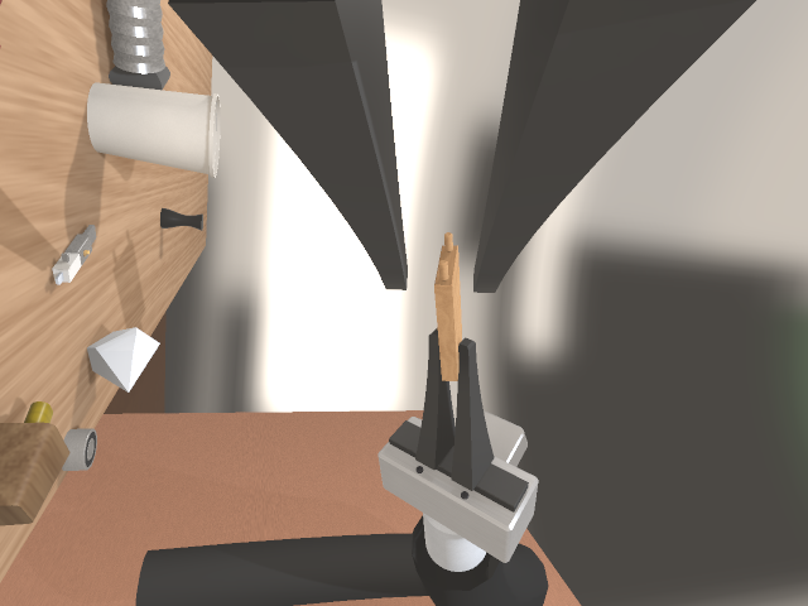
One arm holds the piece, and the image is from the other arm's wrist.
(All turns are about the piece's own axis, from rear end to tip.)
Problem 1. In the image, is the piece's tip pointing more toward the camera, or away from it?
Toward
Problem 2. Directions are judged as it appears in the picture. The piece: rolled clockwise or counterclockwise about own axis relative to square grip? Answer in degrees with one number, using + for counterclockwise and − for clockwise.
26
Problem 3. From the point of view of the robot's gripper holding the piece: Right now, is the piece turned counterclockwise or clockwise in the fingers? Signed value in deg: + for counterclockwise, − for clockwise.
-26
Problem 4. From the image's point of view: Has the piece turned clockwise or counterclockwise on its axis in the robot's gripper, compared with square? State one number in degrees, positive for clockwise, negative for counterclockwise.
-26
